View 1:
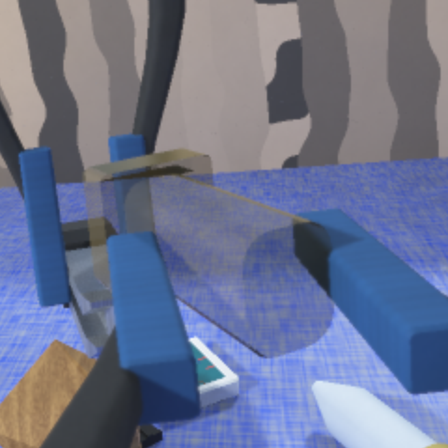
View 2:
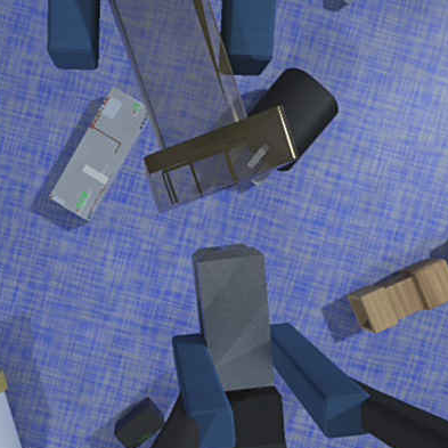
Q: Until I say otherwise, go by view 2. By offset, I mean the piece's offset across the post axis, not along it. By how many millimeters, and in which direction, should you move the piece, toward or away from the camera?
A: 30 mm away from the camera
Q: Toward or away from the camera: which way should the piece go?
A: Away from the camera
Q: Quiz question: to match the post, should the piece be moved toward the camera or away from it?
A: Away from it
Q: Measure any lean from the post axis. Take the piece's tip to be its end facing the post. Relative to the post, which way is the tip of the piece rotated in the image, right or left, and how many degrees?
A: Right, 13 degrees
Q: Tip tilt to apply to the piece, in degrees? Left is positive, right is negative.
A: +13°
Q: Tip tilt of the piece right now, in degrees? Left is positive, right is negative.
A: -13°
